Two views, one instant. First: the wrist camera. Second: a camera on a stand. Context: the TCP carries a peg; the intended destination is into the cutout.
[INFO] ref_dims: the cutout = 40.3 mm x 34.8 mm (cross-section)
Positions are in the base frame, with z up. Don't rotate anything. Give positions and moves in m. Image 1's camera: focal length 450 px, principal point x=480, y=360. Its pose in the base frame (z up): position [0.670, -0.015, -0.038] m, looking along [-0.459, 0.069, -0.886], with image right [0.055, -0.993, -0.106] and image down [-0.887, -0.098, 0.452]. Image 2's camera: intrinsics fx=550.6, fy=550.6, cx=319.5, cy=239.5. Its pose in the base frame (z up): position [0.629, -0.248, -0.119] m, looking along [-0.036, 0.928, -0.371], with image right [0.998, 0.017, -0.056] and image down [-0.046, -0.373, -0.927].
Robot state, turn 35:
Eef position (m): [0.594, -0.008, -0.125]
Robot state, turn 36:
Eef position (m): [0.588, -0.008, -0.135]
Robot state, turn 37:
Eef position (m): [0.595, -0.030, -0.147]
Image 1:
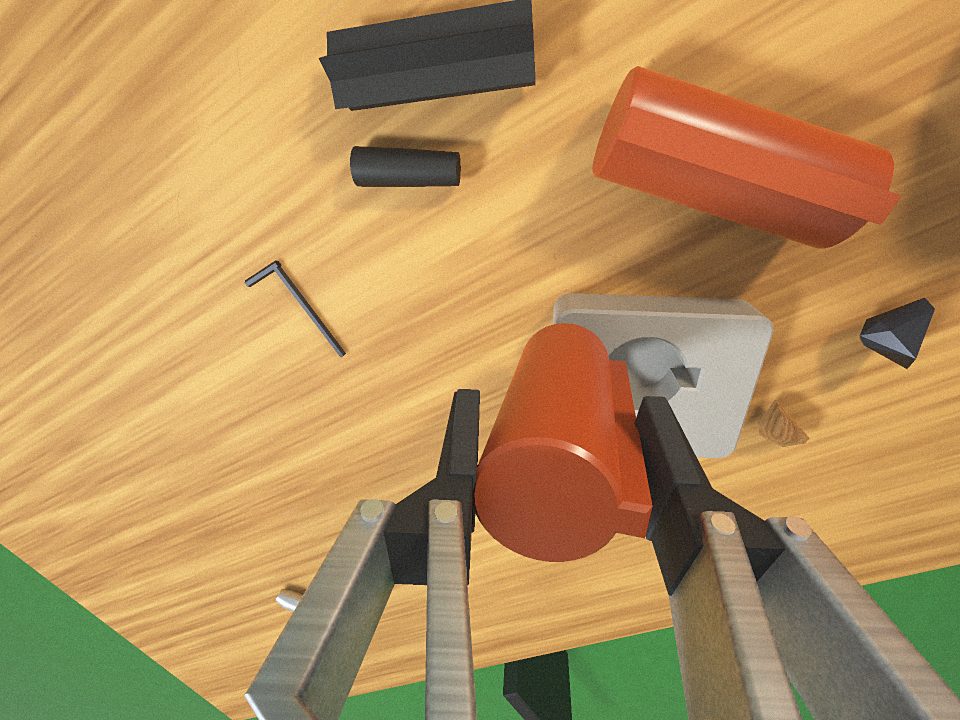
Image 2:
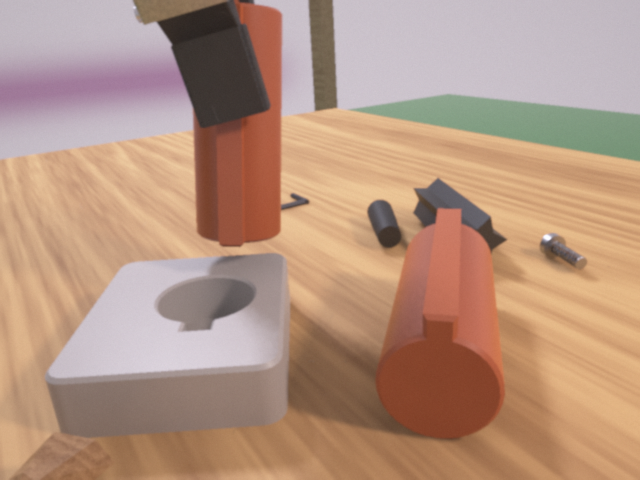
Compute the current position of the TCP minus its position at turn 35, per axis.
[0.001, -0.022, -0.022]
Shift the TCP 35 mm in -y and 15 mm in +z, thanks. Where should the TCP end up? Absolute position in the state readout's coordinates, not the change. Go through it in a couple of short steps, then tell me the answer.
Now at [0.595, -0.030, -0.147]
Move by [0.000, -0.035, 0.015]
x: 0.595 + 0.000 = 0.595
y: -0.030 - 0.035 = -0.065
z: -0.147 + 0.015 = -0.132
So: [0.595, -0.065, -0.132]
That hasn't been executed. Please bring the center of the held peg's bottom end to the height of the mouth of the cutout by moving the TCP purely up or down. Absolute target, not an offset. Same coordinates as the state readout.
[0.595, -0.030, -0.158]
